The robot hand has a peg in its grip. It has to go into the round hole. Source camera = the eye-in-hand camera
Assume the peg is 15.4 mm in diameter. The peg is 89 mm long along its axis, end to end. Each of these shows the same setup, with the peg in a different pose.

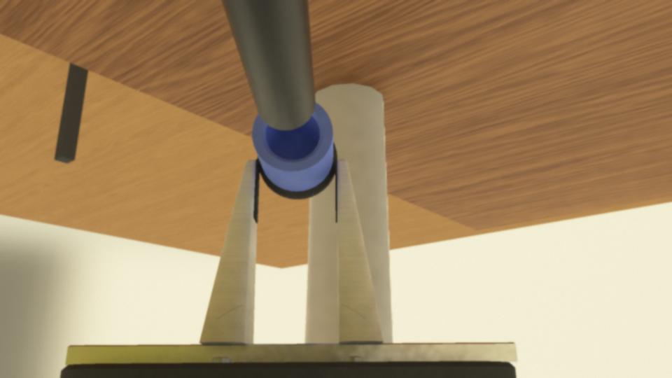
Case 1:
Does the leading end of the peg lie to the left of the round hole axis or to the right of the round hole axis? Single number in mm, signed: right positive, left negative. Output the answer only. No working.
-0.2
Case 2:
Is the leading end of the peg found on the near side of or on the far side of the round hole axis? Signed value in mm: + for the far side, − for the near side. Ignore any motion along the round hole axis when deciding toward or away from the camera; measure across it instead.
0.0
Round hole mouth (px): x=292, y=132
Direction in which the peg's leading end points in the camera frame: [0.00, 0.27, 0.96]

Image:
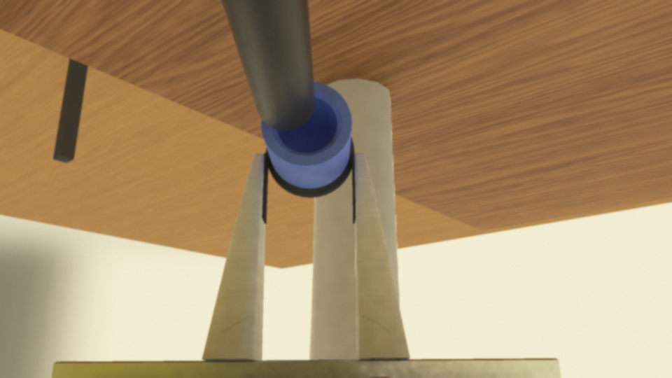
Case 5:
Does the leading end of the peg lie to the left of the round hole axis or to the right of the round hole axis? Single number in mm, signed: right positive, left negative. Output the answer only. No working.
-4.5
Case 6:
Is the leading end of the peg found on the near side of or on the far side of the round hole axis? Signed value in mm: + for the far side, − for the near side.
+4.8
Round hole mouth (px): x=306, y=122
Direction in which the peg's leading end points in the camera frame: [0.00, 0.27, 0.96]

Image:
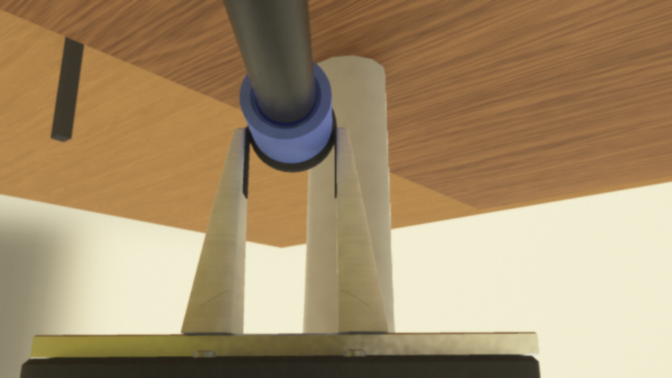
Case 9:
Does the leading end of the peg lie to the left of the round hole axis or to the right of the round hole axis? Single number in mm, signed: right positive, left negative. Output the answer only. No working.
+0.2
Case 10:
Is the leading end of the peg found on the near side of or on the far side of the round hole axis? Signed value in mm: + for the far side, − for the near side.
+0.2
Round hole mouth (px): x=285, y=95
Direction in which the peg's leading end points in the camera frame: [0.00, 0.23, 0.97]
